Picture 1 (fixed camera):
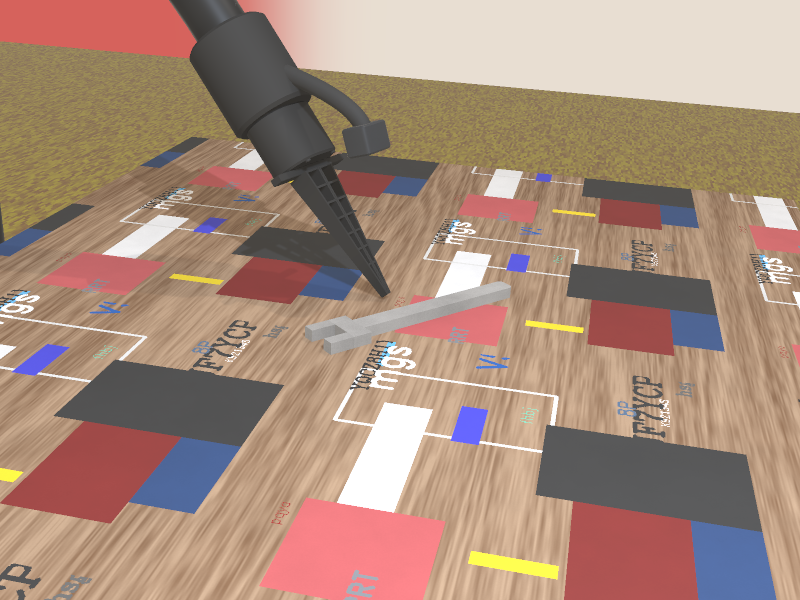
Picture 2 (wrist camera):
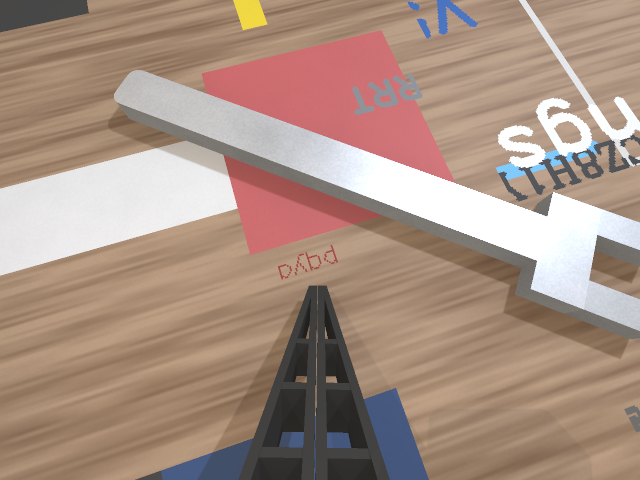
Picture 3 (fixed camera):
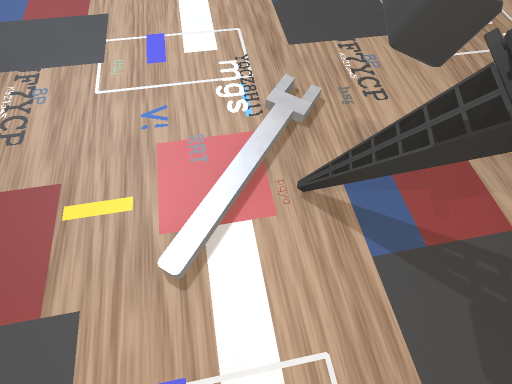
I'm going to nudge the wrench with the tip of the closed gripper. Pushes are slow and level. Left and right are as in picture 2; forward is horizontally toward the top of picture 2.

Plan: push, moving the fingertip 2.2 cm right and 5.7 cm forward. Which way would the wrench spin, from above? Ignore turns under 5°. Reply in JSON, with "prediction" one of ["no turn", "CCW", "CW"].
{"prediction": "CW"}
